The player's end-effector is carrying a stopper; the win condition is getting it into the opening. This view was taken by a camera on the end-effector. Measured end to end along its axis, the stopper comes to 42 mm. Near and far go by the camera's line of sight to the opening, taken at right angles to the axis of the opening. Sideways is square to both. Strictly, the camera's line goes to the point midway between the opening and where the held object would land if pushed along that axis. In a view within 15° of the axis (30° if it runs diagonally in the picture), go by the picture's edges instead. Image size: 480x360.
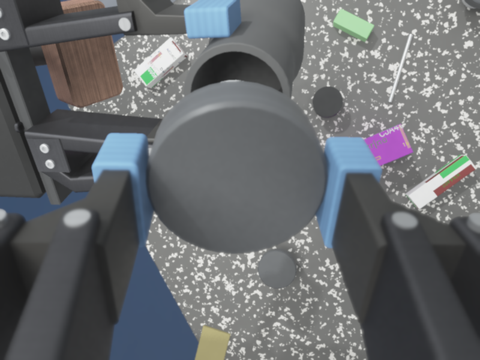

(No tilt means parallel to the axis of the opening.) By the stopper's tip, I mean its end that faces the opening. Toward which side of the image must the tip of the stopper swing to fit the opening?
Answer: Right
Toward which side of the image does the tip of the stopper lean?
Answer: Left
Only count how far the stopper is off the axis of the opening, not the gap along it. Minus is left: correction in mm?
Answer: -2 mm
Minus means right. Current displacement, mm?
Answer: -2 mm
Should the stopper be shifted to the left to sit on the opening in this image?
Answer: Yes
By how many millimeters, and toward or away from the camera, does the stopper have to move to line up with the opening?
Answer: 2 mm toward the camera.
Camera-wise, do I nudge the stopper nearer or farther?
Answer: nearer
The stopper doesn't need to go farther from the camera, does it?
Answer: No, it doesn't.
